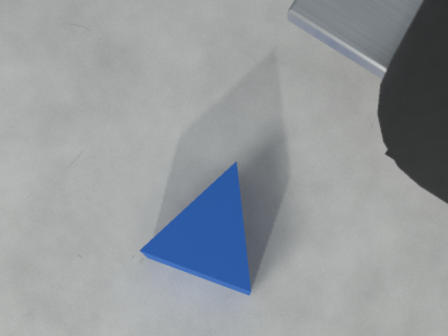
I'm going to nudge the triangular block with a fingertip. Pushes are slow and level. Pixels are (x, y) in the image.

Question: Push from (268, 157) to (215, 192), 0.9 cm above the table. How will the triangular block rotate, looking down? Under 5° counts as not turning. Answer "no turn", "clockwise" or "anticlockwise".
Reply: anticlockwise
